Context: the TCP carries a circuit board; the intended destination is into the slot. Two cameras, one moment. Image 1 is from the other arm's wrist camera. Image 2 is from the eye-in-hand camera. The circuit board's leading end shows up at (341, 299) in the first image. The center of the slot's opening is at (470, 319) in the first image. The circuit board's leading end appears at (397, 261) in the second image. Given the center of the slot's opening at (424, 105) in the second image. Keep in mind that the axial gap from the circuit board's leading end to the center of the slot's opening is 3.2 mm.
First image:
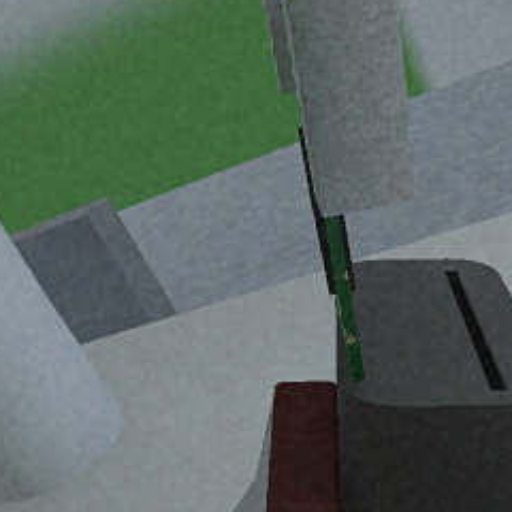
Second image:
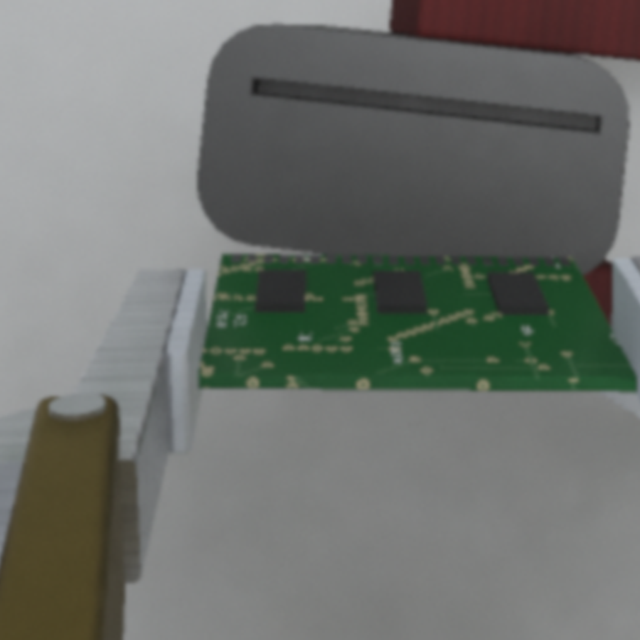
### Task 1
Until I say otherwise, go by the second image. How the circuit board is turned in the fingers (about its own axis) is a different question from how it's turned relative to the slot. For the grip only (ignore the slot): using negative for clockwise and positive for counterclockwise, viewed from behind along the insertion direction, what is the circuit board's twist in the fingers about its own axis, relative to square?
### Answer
-2°
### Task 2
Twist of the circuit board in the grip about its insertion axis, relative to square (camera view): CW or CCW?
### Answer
CW
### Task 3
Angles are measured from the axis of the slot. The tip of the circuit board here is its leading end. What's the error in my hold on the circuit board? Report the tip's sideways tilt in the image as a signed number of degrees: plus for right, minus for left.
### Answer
-6°
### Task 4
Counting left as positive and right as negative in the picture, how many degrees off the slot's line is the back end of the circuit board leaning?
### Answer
-6°
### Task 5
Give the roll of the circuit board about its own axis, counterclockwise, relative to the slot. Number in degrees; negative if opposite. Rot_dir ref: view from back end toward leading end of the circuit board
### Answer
5
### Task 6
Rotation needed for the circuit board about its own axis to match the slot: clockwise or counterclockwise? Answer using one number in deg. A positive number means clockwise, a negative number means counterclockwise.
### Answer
5
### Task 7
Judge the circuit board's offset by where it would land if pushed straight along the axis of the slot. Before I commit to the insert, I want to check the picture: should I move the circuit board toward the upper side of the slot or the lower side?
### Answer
Move it toward the upper side in the picture.
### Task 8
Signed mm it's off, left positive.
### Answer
3.3 mm
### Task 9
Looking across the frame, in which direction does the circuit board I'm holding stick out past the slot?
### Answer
To the left.
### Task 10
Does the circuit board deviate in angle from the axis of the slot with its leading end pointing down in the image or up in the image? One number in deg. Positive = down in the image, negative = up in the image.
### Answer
-9
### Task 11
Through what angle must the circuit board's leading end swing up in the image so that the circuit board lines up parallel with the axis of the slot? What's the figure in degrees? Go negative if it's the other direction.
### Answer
-9
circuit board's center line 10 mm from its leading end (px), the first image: (331, 242)
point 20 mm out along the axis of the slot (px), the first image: (476, 195)
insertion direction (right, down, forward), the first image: [0.01, 0.93, 0.36]
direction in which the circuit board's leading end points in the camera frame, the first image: [0.14, 0.87, 0.47]
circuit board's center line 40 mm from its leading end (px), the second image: (417, 375)
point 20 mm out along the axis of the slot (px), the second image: (417, 113)
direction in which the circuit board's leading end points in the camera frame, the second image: [-0.03, -0.15, 0.99]
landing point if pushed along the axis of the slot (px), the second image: (399, 257)
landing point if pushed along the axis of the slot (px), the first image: (341, 318)
